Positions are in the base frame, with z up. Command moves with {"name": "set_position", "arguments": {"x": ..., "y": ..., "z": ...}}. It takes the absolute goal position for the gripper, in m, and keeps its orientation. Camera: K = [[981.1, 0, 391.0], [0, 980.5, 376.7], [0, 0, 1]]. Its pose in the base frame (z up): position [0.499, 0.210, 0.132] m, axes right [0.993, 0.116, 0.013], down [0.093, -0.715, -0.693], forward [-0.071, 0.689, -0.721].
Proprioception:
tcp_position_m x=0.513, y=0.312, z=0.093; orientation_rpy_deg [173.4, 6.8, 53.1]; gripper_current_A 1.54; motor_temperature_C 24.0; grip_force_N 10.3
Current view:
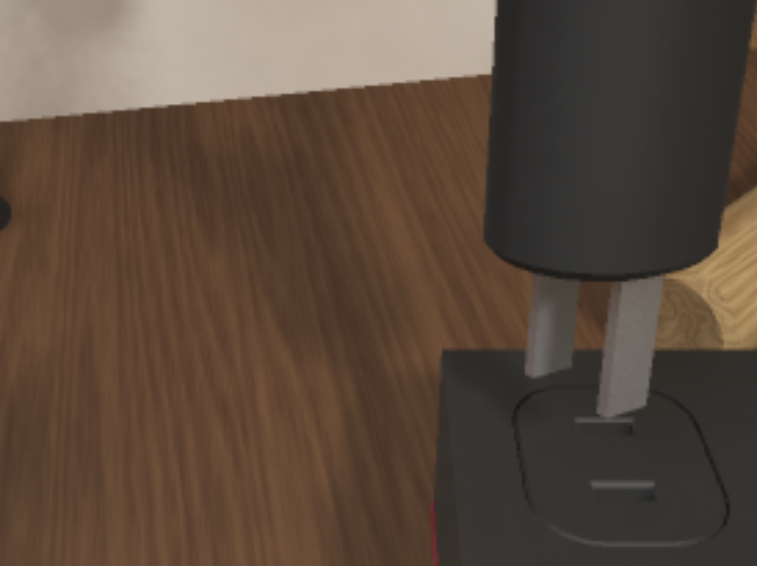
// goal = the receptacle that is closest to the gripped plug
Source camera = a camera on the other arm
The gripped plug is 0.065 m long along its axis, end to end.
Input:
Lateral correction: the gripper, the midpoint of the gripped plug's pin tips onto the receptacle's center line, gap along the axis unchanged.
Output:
{"name": "set_position", "arguments": {"x": 0.519, "y": 0.315, "z": 0.093}}
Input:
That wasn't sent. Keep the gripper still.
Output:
{"name": "set_position", "arguments": {"x": 0.513, "y": 0.312, "z": 0.093}}
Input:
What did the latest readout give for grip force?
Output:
10.3 N
